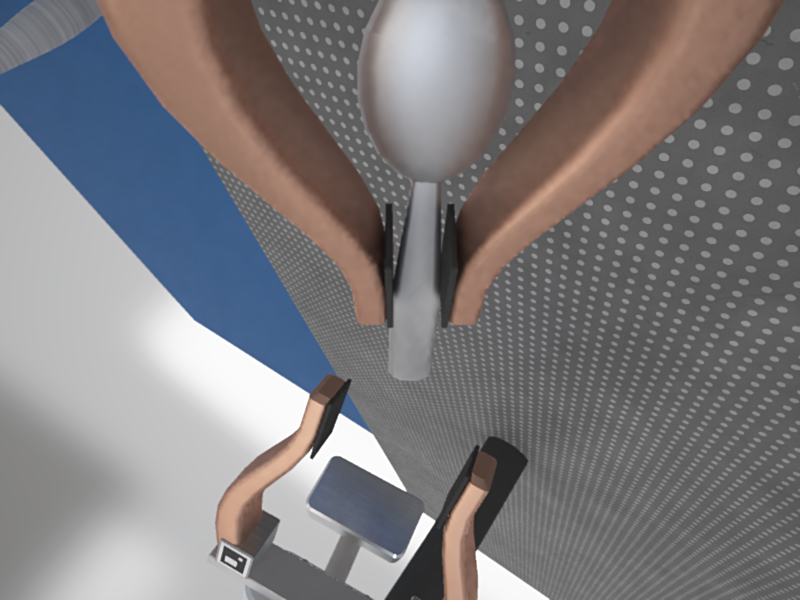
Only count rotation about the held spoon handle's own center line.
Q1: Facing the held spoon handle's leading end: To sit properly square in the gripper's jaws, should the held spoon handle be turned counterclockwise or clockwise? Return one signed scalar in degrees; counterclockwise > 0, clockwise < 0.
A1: -2.6
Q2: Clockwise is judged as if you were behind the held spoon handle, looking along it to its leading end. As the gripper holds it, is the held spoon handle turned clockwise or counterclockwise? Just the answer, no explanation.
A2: clockwise
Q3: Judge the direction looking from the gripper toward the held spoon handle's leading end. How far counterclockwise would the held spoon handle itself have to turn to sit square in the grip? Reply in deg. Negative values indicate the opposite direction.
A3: 2.6
